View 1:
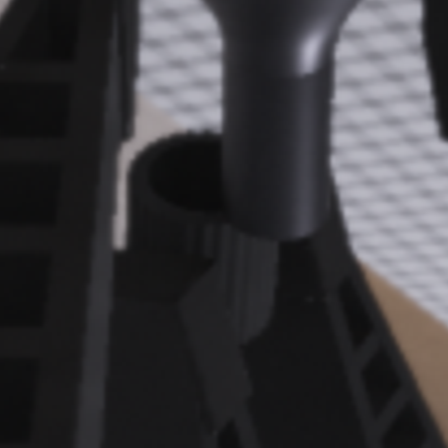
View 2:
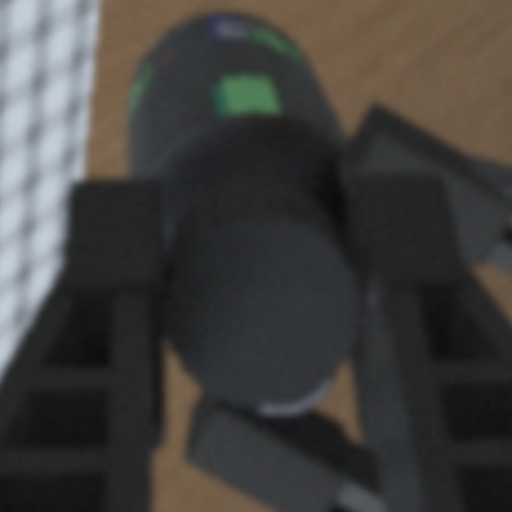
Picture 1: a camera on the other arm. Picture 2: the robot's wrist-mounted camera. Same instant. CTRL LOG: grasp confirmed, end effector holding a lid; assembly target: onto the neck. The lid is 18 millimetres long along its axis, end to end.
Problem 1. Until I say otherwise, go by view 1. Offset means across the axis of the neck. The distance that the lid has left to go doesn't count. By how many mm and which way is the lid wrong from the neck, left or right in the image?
7.5 mm left
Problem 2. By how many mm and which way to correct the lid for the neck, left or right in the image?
7.5 mm right
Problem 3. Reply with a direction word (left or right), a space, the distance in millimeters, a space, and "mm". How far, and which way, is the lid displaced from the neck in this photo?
left 7.5 mm
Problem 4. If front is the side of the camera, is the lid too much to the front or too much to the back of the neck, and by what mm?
Too much to the back, 7.3 mm.
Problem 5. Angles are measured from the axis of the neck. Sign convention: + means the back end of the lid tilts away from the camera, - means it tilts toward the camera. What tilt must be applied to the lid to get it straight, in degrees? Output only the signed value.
-3
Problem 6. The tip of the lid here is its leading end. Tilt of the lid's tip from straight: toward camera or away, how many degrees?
Toward, 3°
